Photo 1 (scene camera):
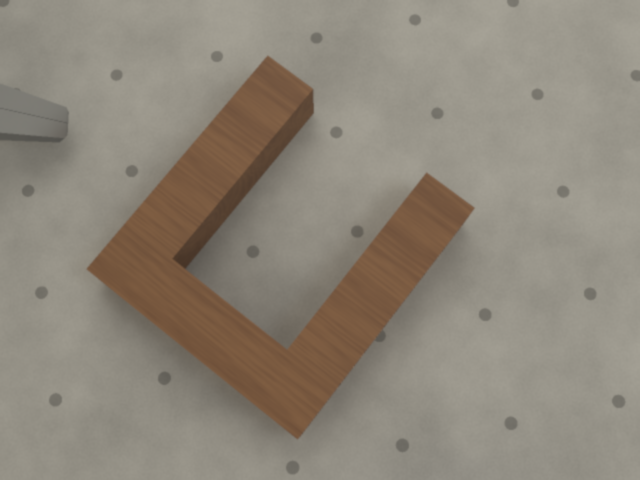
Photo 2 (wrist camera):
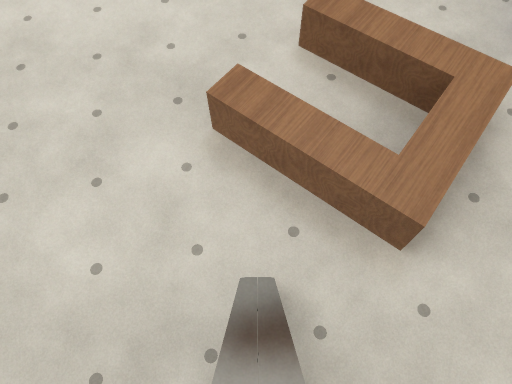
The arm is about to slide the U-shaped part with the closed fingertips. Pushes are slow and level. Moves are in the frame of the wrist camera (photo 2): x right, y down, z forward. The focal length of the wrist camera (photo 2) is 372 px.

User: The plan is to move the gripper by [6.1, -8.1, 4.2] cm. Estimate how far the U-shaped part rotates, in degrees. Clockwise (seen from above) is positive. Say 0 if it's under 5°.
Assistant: 0

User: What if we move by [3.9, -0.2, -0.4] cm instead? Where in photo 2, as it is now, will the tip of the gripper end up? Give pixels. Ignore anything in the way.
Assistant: [347, 278]

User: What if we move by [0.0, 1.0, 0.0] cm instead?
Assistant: [257, 304]

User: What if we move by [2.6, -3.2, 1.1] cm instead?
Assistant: [311, 210]

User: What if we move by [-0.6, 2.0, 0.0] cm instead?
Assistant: [243, 326]

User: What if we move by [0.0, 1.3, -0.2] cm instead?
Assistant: [257, 312]
